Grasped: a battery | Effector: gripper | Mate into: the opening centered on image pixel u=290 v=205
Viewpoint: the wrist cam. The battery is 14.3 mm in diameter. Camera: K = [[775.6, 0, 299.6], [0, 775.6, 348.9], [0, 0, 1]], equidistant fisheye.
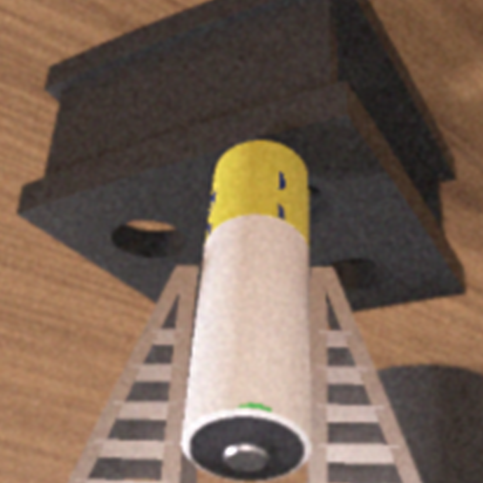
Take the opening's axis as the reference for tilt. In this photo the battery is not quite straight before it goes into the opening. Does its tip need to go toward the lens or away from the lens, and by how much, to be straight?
Toward the lens, 21°
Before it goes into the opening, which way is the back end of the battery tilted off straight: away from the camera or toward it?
The back end is tilted 21° toward the camera.
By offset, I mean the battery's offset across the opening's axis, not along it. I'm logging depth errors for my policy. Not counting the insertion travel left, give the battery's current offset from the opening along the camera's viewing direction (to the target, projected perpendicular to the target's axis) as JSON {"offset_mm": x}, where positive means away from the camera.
{"offset_mm": -17.7}
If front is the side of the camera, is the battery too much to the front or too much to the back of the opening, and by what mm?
Too much to the front, 17.7 mm.
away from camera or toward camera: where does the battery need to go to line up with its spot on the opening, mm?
away from camera, 17.7 mm
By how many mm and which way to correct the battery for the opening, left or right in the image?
5.0 mm right
